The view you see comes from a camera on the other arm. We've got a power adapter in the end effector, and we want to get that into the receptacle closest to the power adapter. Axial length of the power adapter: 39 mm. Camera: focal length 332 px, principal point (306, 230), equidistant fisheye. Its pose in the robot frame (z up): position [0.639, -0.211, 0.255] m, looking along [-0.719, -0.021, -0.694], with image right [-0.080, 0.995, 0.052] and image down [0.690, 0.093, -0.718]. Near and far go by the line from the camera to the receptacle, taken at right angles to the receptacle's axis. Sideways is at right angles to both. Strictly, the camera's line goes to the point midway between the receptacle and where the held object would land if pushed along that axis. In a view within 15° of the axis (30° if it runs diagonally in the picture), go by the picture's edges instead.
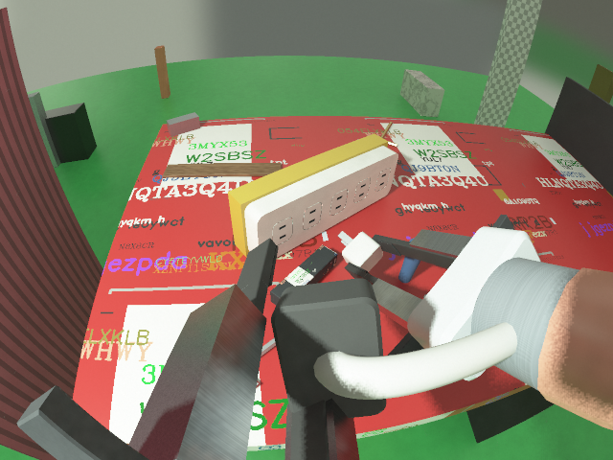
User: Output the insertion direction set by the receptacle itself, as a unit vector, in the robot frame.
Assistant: [-0.71, -0.70, 0.00]
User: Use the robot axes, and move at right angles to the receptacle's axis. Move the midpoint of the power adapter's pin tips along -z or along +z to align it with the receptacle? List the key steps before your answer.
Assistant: Move down in the image ≈ 2.9 mm, along [0.55, -0.56, -0.62]
Move farther from the camera ≈ 2.2 mm, along [-0.43, 0.44, -0.78]
z: 2.9 × -0.62 + 2.2 × -0.78 = -3.5 mm
So: -z
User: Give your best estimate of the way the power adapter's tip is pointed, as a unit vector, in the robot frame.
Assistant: [-0.72, -0.70, 0.00]
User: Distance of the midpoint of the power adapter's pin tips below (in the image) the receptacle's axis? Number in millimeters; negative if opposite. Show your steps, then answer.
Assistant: Tip at (341, 236), receptacle at (312, 216)
Gap along the axis ≈ 40.2 mm
Pushed straight in, it lands at (313, 213)
Its miss has a component of 2.9 px up in the image
Scale that way ≈ 1.0 px/mm
Offset = 2.9 / 1.0 = 2.9 mm
So: -2.9
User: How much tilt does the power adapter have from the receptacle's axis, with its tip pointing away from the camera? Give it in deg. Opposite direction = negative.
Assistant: 0
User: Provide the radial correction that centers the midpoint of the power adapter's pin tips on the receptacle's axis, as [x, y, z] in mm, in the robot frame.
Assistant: [0.6, -0.6, -3.5]
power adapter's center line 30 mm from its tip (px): (364, 255)
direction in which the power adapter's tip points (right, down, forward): [-0.64, -0.56, 0.53]
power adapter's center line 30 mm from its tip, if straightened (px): (364, 255)
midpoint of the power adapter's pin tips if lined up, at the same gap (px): (340, 239)
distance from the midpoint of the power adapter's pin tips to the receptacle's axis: 3.6 mm
